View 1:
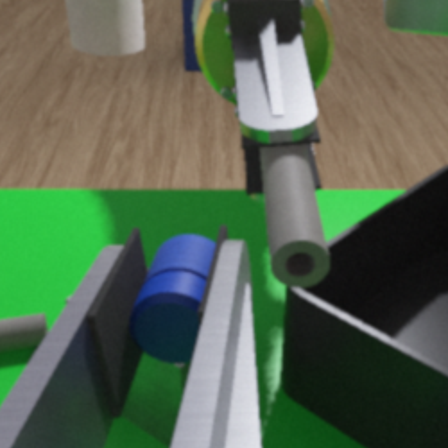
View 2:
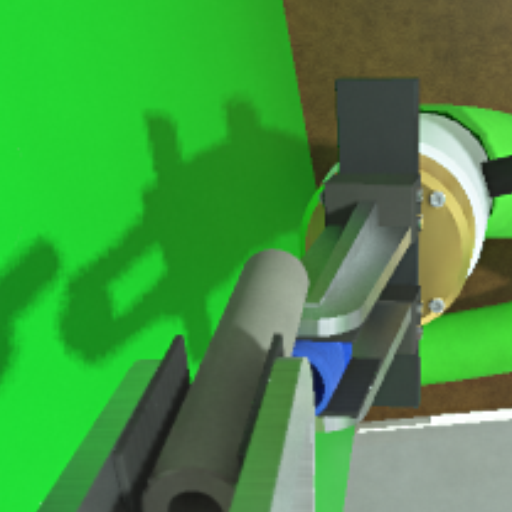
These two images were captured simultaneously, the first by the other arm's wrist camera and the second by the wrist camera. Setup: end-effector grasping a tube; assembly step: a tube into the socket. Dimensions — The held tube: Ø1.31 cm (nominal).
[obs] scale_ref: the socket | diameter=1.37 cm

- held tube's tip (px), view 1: x=300, y=264
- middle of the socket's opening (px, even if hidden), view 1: x=192, y=268
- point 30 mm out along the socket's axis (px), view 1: x=209, y=210
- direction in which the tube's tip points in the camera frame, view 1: [0.09, 0.62, -0.78]
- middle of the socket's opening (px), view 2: x=292, y=385
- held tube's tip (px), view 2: x=274, y=281
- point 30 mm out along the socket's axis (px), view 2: x=249, y=454
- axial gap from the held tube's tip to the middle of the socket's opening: 2 mm
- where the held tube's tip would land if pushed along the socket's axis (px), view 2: x=278, y=277
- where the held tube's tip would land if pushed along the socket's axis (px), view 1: x=300, y=270

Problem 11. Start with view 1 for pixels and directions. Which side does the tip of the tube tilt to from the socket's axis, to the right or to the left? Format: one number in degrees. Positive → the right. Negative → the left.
6

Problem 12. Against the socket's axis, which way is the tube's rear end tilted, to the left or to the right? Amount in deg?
6° left

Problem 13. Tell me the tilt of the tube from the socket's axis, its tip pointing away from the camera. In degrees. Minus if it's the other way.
7

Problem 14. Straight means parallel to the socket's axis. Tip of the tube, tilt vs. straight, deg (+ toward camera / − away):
-7°
